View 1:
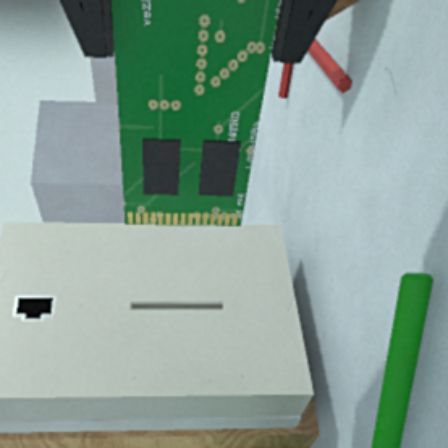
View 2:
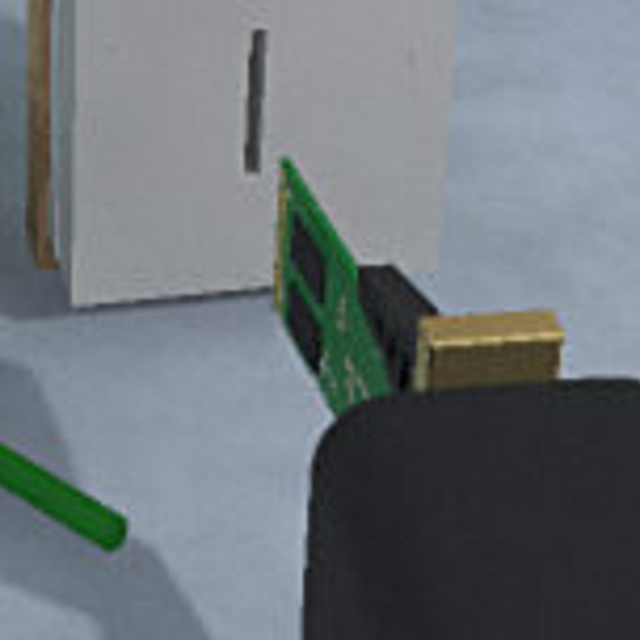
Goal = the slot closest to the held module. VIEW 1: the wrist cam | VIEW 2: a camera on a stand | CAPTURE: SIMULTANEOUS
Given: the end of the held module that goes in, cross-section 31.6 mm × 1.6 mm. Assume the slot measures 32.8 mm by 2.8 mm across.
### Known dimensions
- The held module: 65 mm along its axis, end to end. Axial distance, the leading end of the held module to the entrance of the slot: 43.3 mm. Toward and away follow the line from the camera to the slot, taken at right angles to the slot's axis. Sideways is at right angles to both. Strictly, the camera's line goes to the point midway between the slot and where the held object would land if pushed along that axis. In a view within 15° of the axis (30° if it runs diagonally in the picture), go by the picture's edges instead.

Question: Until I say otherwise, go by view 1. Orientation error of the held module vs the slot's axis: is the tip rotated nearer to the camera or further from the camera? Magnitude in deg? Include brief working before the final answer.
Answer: Tip at [183, 224]
30 mm back along its center line: [189, 110]
If it were straight, that would be at [189, 116]
The difference has a component of 7.1 px further from the camera
At about 2.71 px/mm, that's 7.1 / 2.71 = 2.6 mm
Its rear end leans asin(2.6 / 30) = 5° that way, so its tip points nearer to the camera
Answer: 5 deg nearer
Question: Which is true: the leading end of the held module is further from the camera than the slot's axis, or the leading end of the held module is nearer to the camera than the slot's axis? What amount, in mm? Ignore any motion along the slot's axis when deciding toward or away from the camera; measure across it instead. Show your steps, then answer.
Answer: View 1: tip at [183, 224], slot at [177, 305]
View 2: tip at [279, 232], slot at [254, 105]
Let g be the gap along the axis, d the offset away from view 1's camera, and s the offset to the right in view 1
s ≈ 0.2 mm
In view 1 it looks 22.1 mm out along the axis: 0.63 g + 0.78 d = 22.1
In view 2 it looks -5.7 mm across the axis (right is positive): 0.87 d - 0.49 s = -5.7
Solving: g = 43.1 mm, d = -6.4 mm
Answer: 6.4 mm nearer
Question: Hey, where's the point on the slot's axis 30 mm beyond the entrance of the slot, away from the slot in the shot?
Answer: [181, 243]
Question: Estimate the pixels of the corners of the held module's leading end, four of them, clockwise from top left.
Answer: [125, 221], [240, 223], [240, 226], [125, 225]
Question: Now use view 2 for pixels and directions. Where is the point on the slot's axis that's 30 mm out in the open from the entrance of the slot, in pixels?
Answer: [294, 189]
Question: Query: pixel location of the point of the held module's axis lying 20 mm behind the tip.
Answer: [320, 299]
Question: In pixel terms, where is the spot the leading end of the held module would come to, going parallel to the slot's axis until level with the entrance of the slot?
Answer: [223, 106]
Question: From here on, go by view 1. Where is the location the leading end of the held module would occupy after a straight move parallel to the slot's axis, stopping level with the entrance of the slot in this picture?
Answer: [177, 320]
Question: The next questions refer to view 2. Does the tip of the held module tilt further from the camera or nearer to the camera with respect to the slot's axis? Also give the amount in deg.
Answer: 2 deg nearer
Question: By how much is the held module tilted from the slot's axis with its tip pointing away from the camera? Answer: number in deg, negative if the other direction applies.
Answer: -2
